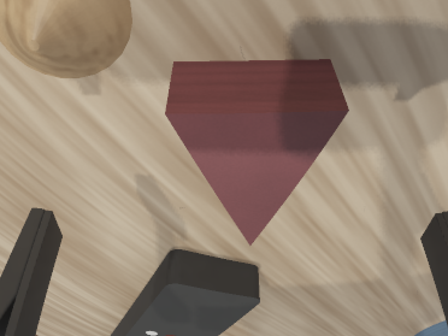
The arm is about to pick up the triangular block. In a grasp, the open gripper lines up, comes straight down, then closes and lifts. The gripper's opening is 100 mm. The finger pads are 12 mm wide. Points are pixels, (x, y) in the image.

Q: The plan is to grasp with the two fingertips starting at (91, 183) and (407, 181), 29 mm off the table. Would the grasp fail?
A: Yes.
